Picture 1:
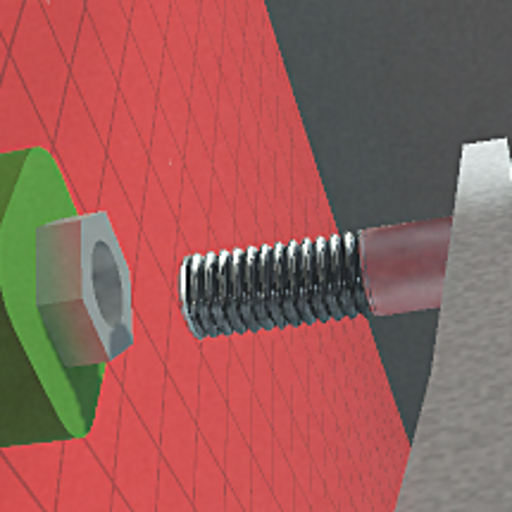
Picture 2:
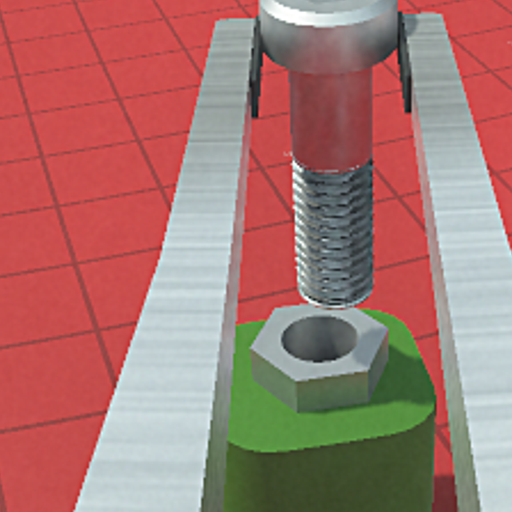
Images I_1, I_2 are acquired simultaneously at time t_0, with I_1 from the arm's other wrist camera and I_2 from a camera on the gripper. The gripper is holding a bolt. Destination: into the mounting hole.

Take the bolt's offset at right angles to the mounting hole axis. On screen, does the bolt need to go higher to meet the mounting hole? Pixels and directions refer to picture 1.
Yes

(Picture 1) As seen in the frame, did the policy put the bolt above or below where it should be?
Below

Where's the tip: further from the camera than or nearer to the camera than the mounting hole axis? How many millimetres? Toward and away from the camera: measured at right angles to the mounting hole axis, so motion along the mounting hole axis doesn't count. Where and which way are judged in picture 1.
1.1 mm nearer

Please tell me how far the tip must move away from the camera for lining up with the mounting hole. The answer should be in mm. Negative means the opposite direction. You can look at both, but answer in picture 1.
1.1

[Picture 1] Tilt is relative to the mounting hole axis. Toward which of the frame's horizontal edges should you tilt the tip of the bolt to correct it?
Toward the bottom edge

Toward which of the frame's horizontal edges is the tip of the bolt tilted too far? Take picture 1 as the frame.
Toward the top edge

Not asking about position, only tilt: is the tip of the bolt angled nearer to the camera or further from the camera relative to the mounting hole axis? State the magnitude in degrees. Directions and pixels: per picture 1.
3° further
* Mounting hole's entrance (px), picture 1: (107, 284)
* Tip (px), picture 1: (191, 297)
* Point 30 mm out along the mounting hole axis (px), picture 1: (315, 249)
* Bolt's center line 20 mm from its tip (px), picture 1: (333, 278)
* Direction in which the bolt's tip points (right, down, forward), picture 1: [-0.98, 0.16, 0.08]
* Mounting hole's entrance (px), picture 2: (319, 338)
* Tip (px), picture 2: (335, 287)
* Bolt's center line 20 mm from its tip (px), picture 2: (333, 181)
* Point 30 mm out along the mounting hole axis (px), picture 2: (314, 180)
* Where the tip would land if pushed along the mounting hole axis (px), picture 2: (337, 347)
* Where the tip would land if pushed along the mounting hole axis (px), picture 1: (109, 310)

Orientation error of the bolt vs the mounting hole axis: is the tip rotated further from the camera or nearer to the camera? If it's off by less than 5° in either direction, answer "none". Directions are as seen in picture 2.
none

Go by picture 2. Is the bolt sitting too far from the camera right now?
No

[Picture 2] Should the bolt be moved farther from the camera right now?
Yes
